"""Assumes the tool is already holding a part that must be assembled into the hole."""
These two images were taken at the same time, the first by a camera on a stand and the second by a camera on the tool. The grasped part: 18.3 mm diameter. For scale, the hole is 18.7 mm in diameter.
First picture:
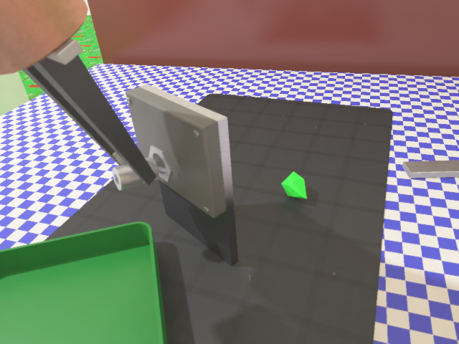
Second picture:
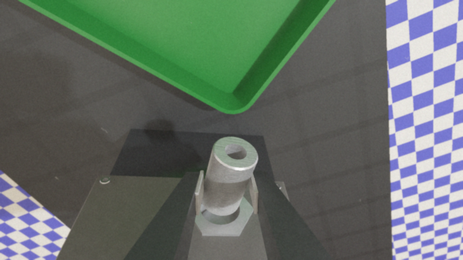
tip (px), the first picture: (153, 168)
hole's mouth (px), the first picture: (159, 163)
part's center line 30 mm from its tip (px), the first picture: (117, 179)
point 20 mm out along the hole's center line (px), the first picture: (137, 174)
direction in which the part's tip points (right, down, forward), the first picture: [0.82, -0.29, 0.50]
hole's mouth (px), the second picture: (220, 207)
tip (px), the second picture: (220, 198)
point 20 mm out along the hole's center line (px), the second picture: (224, 176)
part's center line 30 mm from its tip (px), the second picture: (235, 152)
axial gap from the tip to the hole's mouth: 6 mm
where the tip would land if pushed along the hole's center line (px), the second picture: (219, 206)
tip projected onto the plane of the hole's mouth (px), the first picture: (159, 165)
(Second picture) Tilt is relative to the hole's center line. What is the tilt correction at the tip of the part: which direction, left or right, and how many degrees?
Right, 7°
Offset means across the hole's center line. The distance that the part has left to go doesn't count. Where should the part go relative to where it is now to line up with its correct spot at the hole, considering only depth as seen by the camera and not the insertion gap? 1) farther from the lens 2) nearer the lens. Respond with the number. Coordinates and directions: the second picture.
2
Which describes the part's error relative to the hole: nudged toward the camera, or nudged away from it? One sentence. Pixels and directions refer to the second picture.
It's nudged away from the camera.
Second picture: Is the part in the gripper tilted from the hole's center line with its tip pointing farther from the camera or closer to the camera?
farther
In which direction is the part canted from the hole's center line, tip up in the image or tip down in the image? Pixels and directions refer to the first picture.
down
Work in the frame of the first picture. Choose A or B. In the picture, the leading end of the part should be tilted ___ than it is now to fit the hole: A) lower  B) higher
B
